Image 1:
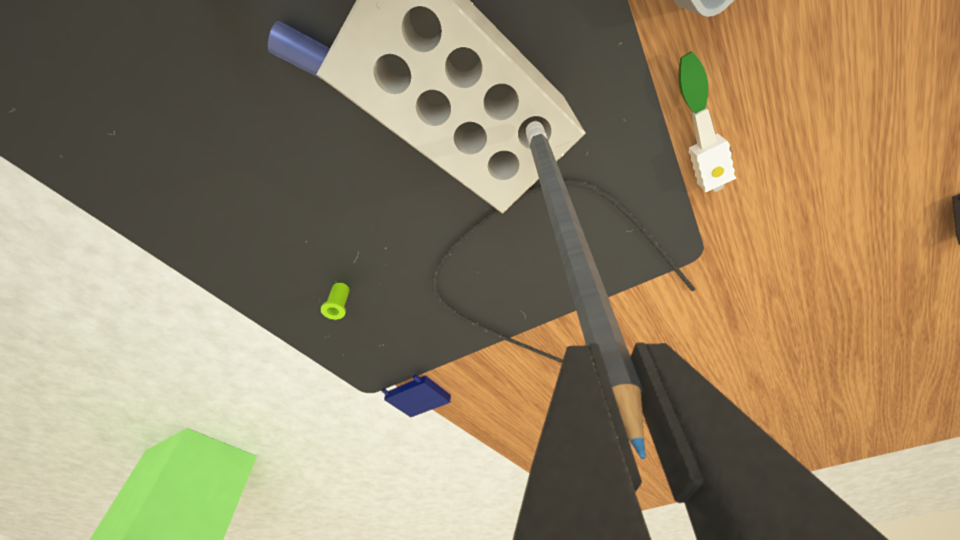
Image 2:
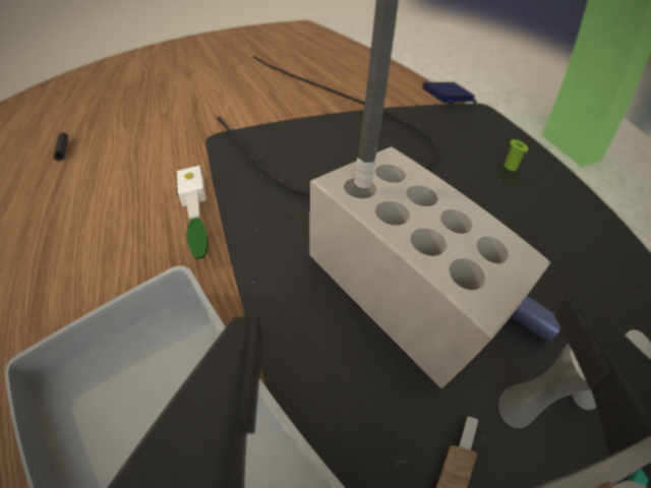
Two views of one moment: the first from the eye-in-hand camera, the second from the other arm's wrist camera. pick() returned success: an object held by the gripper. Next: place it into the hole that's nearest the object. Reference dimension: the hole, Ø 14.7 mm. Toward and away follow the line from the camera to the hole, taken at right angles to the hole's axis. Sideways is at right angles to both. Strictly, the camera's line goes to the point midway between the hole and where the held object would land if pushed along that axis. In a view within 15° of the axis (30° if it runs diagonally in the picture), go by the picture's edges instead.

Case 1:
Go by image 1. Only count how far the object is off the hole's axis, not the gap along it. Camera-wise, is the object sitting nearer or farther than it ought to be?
nearer
